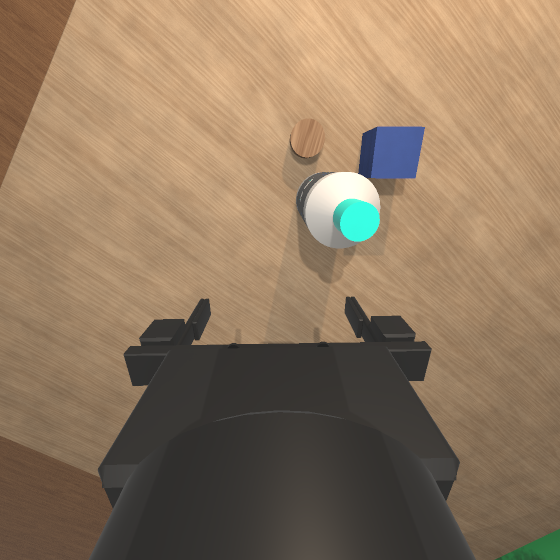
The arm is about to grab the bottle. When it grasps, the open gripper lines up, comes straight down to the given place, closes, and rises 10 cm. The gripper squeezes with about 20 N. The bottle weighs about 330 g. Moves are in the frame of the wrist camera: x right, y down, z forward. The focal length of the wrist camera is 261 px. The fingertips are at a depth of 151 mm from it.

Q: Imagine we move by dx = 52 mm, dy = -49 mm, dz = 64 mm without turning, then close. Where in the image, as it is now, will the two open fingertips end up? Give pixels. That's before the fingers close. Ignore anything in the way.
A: [294, 238] and [388, 237]

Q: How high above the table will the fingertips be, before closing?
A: 144 mm

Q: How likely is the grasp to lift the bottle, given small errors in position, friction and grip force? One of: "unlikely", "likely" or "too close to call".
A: unlikely
